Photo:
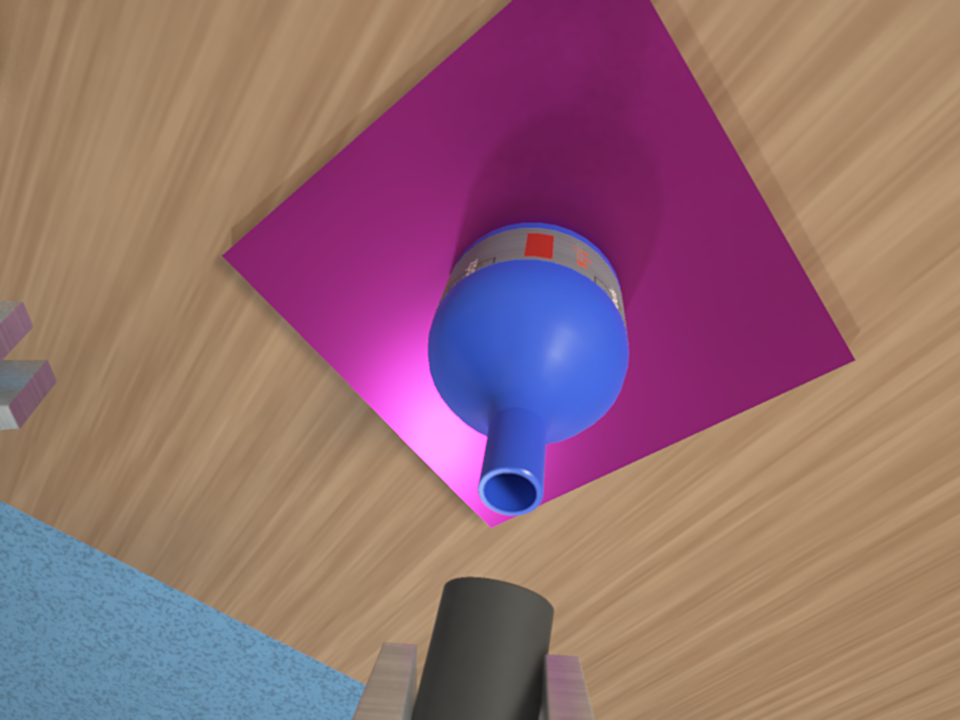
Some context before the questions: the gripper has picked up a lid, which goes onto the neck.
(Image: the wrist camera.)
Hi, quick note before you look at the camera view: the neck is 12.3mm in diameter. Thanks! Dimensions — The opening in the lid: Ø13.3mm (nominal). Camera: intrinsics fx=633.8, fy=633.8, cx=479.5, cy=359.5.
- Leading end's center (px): [498, 598]
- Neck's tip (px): [510, 492]
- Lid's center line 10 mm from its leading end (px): [485, 664]
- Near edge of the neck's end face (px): [512, 468]
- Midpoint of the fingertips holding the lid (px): [479, 683]
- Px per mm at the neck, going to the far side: 3.9
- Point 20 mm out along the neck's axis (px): [499, 581]
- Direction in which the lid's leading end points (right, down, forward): [0.21, -0.78, 0.59]
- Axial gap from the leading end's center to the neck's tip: 20.9 mm

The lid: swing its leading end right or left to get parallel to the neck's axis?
Left

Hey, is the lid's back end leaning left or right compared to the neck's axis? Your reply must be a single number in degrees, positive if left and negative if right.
4

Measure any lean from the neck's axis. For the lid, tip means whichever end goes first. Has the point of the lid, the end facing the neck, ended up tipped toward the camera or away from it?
Toward the camera

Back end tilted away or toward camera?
away

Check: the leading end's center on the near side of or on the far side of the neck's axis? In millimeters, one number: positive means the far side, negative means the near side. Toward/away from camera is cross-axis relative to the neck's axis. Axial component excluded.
3.0

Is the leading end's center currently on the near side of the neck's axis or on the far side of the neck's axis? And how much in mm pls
Far side, 3.0 mm
